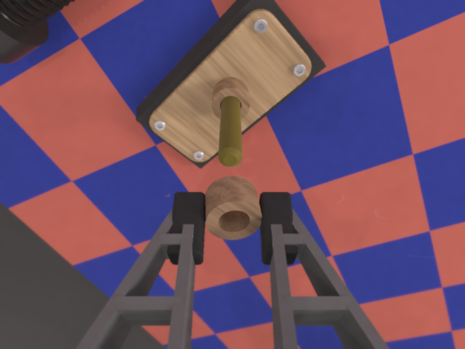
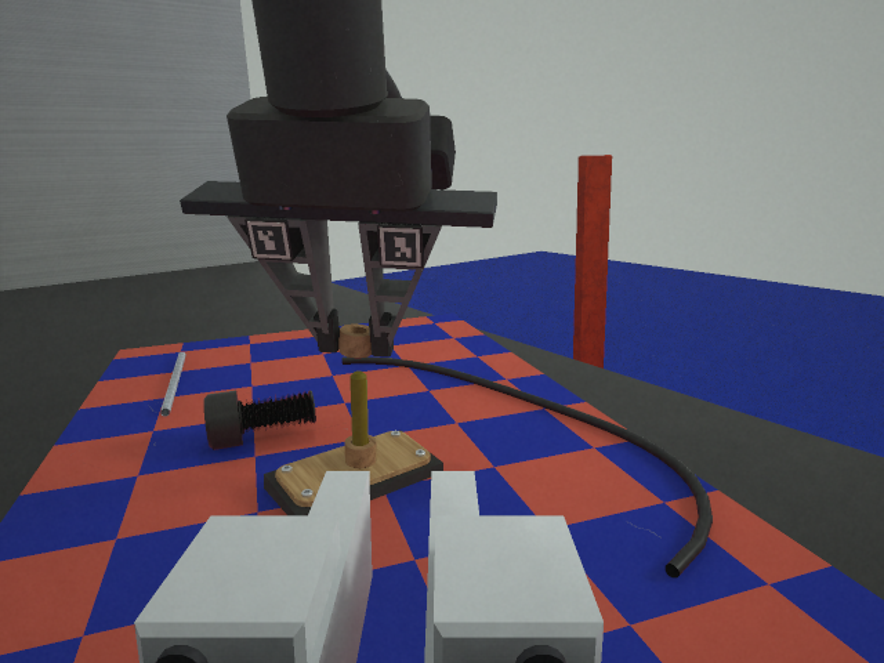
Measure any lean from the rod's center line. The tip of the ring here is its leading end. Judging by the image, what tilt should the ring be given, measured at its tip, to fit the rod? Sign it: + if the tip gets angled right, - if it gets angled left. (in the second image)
5°

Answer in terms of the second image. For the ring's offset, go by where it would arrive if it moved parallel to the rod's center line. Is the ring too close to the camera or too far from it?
Too close

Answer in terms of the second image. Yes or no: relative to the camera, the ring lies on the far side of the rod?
No

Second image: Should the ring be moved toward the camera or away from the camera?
away from the camera

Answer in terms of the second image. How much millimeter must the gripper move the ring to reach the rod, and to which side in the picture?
0.8 mm to the right
